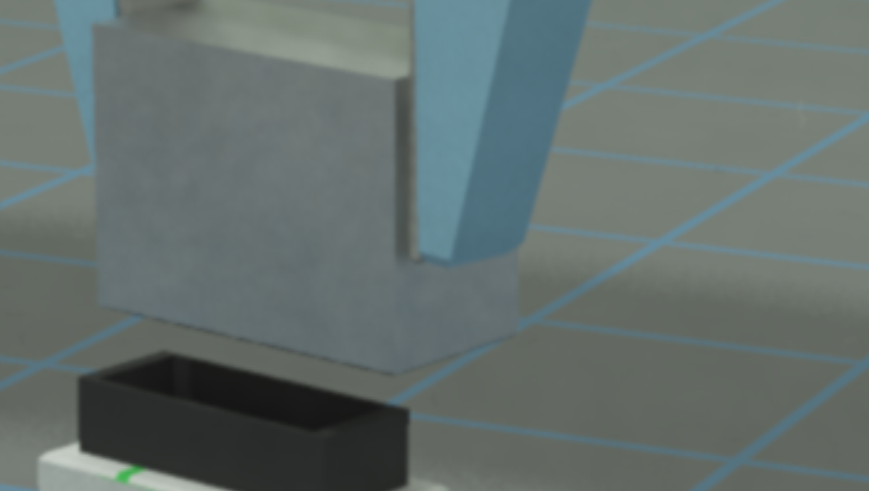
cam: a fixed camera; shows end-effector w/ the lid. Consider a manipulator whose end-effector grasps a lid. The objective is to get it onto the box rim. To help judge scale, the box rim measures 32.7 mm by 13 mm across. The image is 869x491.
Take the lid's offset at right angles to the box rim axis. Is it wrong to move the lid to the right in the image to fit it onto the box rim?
Yes

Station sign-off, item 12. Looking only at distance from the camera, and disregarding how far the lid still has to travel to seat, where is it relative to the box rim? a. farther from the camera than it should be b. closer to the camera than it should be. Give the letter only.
b
